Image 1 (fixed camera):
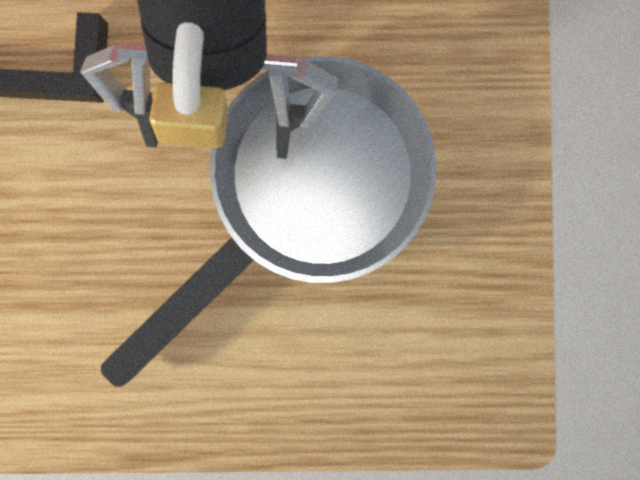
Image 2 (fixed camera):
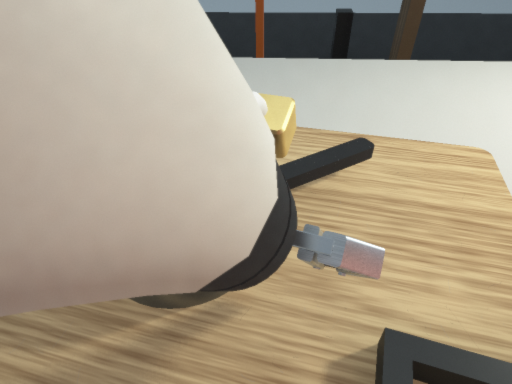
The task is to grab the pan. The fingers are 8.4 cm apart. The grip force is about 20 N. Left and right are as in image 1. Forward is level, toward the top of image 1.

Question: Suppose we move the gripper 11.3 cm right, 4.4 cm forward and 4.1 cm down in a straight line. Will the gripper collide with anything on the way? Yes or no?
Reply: Yes
